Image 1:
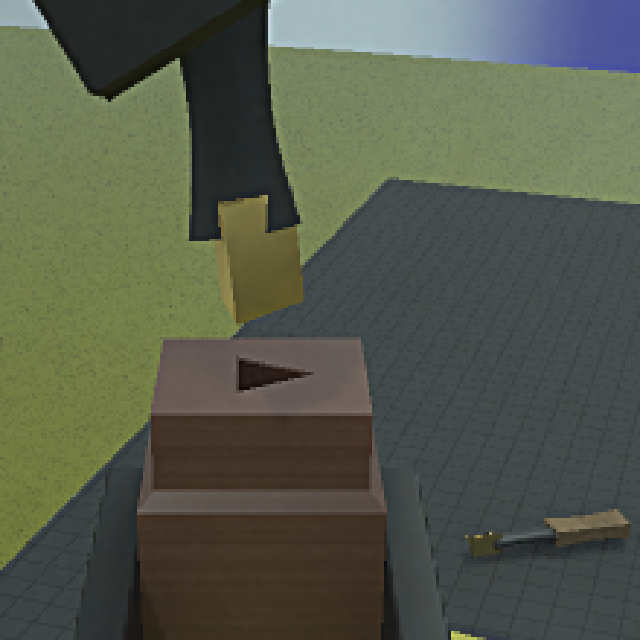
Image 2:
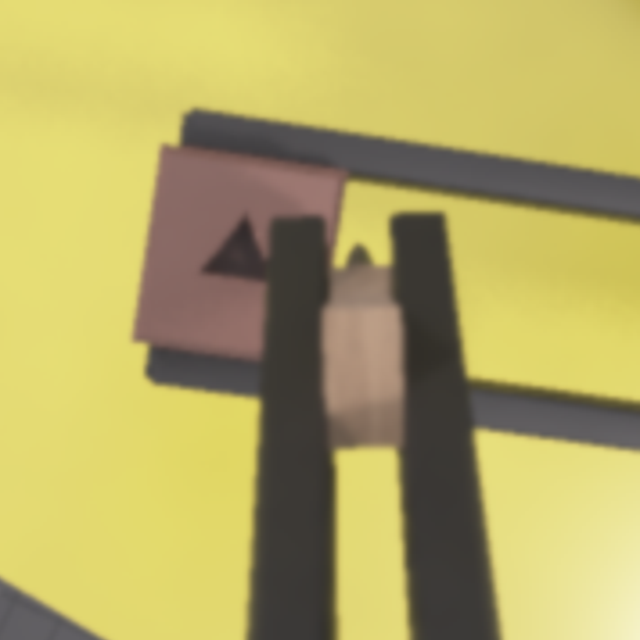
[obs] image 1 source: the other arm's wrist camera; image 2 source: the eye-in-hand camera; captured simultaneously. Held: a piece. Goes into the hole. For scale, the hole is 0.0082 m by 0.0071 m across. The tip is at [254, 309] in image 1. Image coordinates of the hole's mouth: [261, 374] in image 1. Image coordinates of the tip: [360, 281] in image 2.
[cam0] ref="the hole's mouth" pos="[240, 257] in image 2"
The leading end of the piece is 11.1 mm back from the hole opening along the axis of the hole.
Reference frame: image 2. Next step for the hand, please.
Swing the piece's tail end 4.2° to the right and 5.9° toward the top of the picture, pivoting on its tip. Twist it 10.8° clockwise, as seen from its tail end. Shift the piece 12.2 mm to the left and 2.4 mm toward the top of the picture. Then guide it straight in.
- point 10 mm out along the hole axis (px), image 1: [261, 273]
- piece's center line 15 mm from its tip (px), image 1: [232, 129]
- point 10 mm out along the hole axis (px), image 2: [241, 258]
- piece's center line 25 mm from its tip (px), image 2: [361, 317]
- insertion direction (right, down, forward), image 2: [-0.07, 0.00, 1.00]
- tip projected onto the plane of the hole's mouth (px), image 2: [352, 279]
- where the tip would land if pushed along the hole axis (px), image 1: [254, 428]
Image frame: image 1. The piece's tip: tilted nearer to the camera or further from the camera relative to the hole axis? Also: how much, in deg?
3.3° nearer
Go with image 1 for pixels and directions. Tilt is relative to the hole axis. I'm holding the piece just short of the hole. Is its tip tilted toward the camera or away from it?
Toward the camera.
